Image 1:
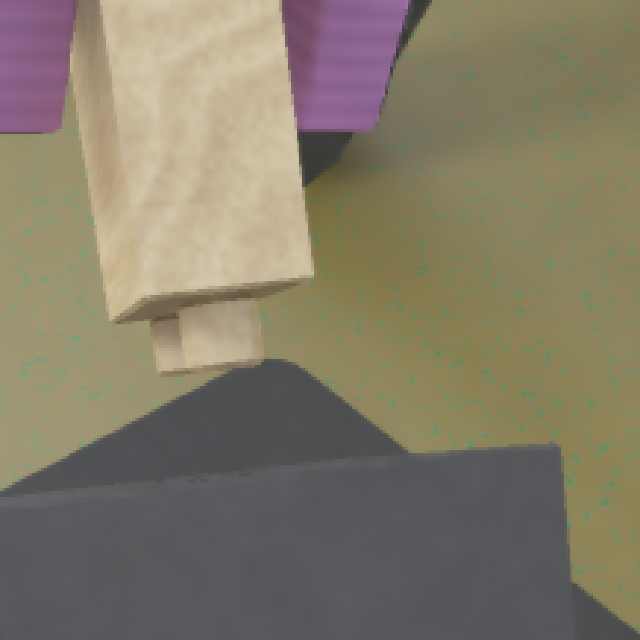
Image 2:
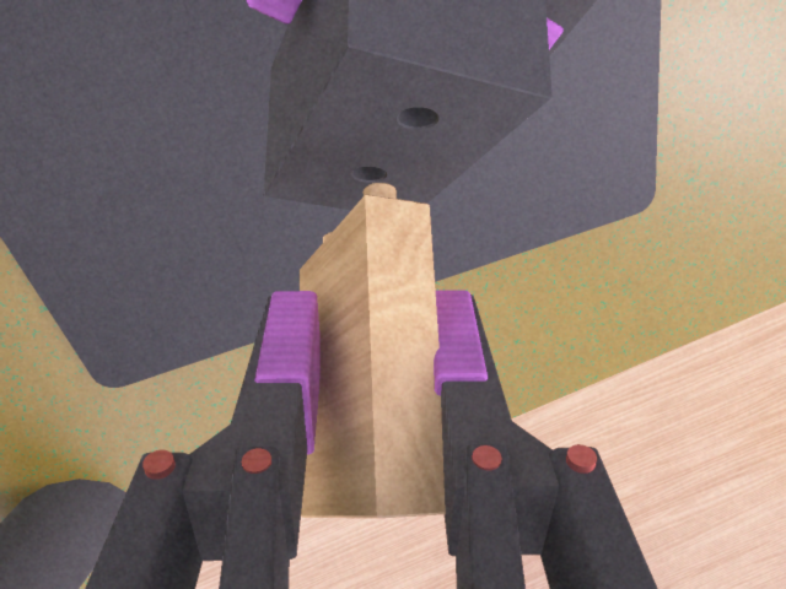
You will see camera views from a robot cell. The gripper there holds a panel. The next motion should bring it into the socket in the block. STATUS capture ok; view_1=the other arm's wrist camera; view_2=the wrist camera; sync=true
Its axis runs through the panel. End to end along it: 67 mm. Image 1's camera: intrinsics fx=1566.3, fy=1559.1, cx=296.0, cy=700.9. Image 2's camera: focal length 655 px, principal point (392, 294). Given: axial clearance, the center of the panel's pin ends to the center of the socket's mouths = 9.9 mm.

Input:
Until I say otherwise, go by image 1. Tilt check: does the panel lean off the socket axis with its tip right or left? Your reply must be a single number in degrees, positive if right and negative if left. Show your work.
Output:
Tip at (207, 371)
30 mm back along its center line: (161, 46)
If it were straight, that would be at (169, 49)
The difference has a component of 7.5 px left
At about 10.71 px/mm, that's 7.5 / 10.71 = 0.7 mm
Its back end leans asin(0.7 / 30) = 1° that way, so its tip points right
Answer: 1

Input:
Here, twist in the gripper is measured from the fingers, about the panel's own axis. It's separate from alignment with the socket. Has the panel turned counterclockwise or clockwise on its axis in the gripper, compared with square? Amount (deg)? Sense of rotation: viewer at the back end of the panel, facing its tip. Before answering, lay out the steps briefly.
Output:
Across its tip, its midline runs from (172, 376) to (241, 367)
Square in the fingers, that would run from (176, 376) to (237, 367)
So it's rolled about 22° clockwise
Answer: clockwise, 22°

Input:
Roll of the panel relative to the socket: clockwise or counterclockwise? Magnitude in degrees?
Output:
clockwise, 1°

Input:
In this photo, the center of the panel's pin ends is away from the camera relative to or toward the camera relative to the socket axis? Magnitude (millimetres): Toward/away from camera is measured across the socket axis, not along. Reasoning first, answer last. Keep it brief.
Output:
Image 1: tip at (207, 371), socket at (217, 476)
Image 2: tip at (356, 214), socket at (391, 149)
Let g be the gap along the axis, d the offset away from image 1's camera, and s the offset to the right in image 1
s ≈ 0.2 mm
In image 1 it looks 10.1 mm out along the axis: 1.0 g + 0.01 d = 10.1
In image 2 it looks -8.1 mm across the axis (right is positive): -0.51 d - 0.86 s = -8.1
Solving: g = 9.9 mm, d = 15.5 mm
Answer: away, 15.5 mm

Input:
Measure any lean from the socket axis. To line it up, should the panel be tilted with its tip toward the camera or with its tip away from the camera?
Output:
Tilt it 3° with its tip toward the camera.

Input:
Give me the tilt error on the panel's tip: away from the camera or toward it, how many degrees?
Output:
Away from the camera, 3°
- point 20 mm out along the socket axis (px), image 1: (190, 244)
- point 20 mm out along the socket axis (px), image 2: (391, 234)
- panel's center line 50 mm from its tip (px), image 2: (363, 430)
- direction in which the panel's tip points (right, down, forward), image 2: [-0.05, -0.95, 0.30]
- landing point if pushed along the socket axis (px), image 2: (357, 175)
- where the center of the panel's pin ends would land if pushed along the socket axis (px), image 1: (219, 474)
